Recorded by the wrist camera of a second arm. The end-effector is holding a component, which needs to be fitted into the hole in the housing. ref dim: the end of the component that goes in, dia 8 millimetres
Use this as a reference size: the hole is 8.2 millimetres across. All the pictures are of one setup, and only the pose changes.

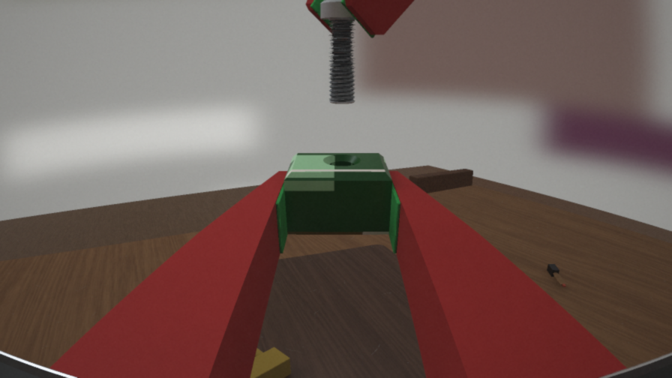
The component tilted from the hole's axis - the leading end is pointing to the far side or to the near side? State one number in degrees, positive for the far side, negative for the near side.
0
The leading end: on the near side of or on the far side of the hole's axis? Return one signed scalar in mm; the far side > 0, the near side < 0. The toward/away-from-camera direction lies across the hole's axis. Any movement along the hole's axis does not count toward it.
0

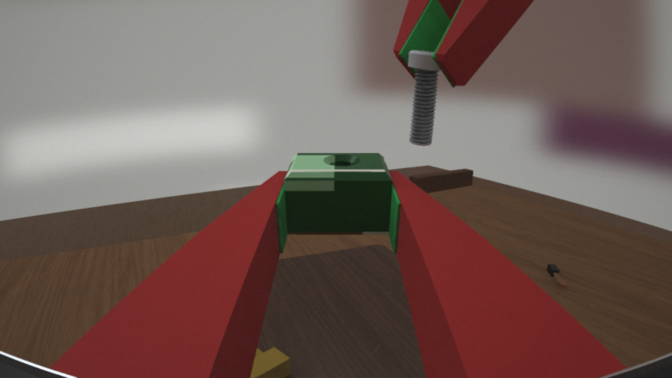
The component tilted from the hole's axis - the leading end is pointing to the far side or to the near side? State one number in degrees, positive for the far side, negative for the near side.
2
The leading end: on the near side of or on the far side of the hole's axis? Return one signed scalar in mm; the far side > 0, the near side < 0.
11

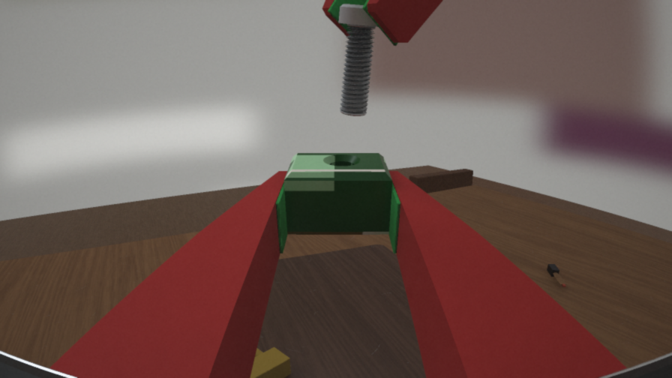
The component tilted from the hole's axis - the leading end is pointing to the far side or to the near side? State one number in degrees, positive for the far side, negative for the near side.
5
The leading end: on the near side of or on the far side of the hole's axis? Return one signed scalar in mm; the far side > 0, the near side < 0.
-6

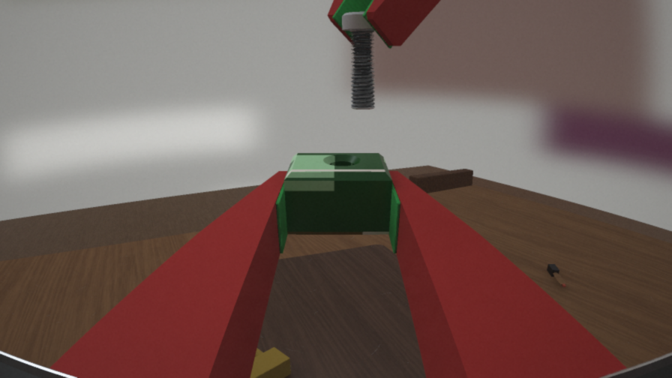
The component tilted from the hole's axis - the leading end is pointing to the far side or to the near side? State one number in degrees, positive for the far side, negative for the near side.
-2
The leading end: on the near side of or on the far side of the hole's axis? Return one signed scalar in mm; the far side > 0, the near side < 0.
7

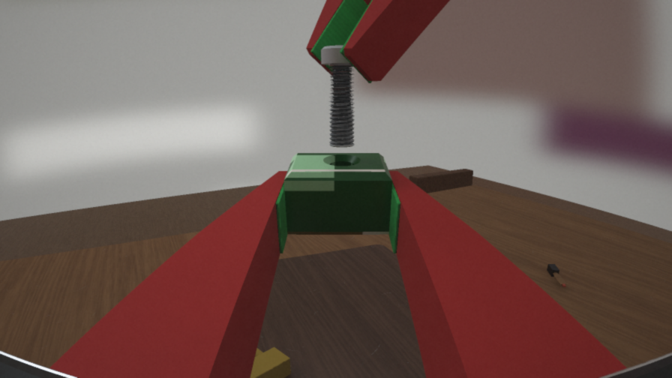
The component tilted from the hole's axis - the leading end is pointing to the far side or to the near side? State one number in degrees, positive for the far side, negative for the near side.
-6
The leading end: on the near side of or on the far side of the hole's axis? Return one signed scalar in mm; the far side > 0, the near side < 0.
0

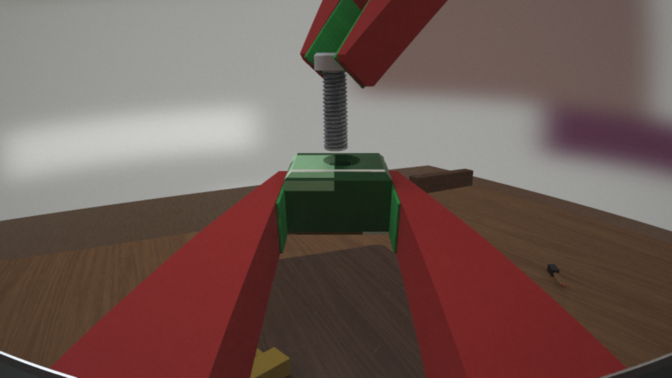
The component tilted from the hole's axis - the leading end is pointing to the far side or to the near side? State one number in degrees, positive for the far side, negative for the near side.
-1
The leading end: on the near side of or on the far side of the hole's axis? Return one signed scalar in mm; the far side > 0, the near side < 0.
3

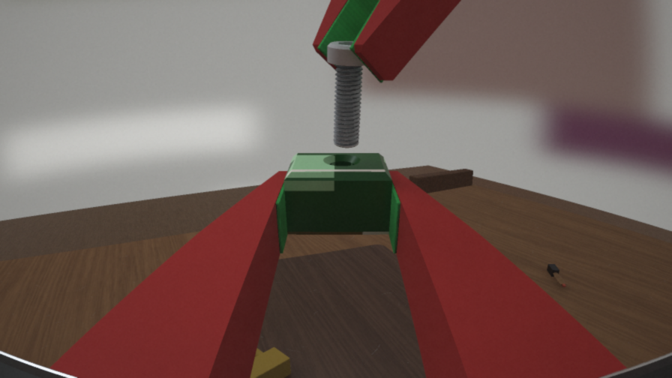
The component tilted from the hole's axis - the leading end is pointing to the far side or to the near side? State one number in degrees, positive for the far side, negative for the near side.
8
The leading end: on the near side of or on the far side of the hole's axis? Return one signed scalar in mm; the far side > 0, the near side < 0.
-2

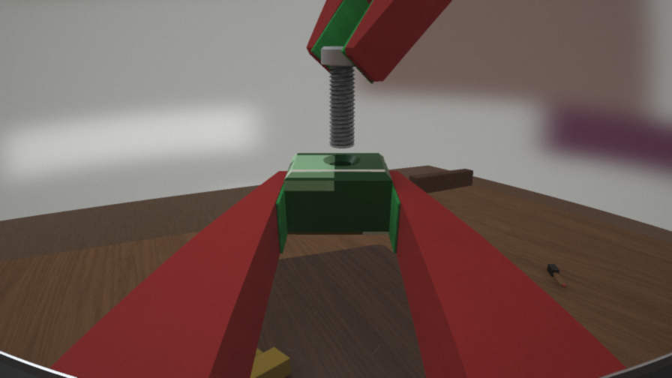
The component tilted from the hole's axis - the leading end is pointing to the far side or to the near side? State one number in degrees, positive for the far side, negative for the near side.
0
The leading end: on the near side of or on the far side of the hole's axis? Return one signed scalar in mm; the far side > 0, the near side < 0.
0
